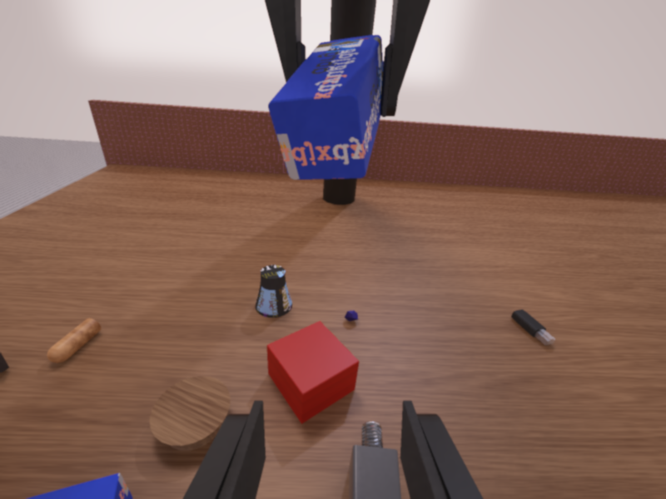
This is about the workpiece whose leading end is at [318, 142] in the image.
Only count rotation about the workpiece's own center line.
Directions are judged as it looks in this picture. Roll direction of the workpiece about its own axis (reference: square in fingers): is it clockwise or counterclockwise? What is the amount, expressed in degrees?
10° counterclockwise

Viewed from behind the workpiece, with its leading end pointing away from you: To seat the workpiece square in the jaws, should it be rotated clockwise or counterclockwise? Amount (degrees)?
10° counterclockwise
